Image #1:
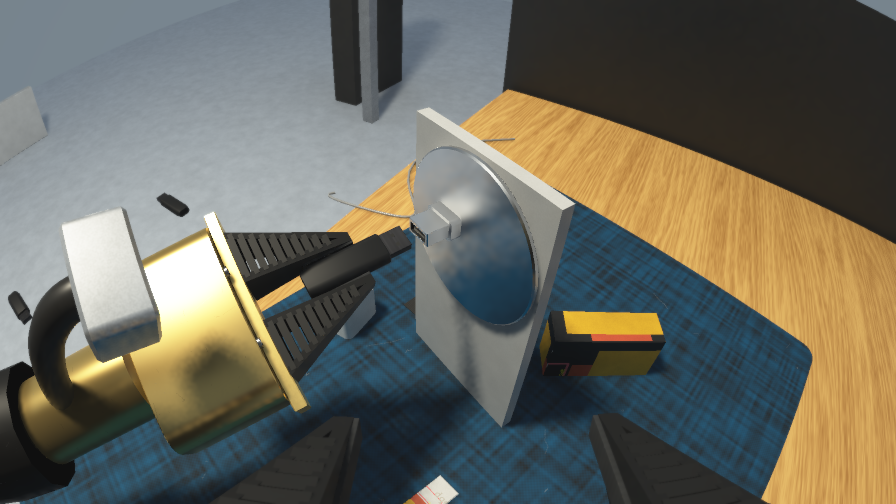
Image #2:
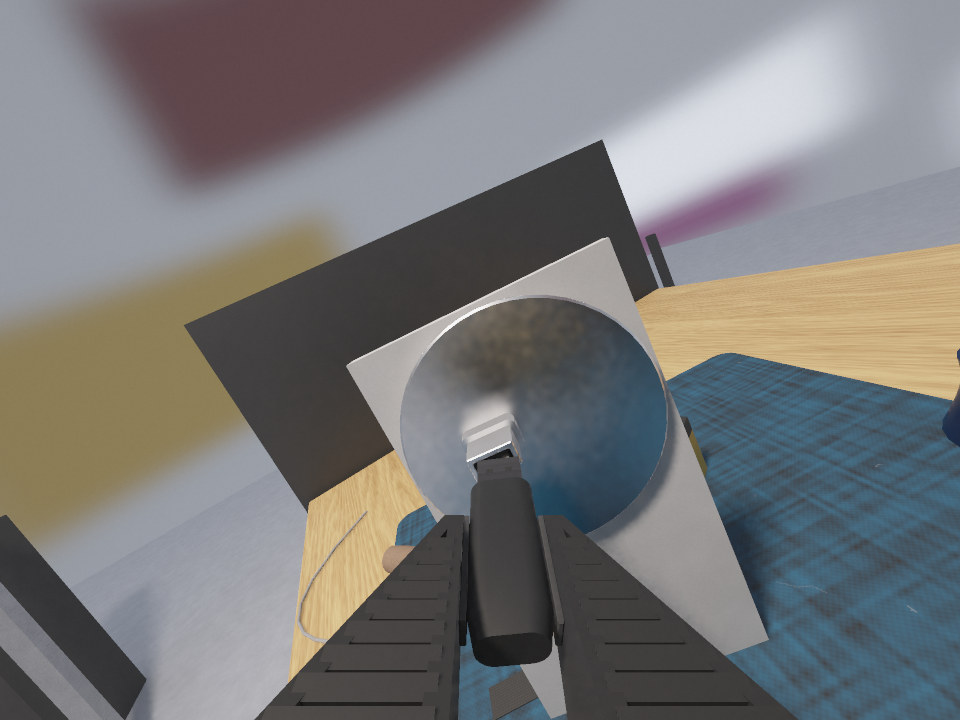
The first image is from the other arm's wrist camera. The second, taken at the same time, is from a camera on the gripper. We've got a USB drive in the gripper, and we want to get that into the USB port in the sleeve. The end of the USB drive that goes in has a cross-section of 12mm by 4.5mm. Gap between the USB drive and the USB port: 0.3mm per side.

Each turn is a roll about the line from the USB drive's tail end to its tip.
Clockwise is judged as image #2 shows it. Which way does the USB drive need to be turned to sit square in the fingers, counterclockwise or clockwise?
Clockwise
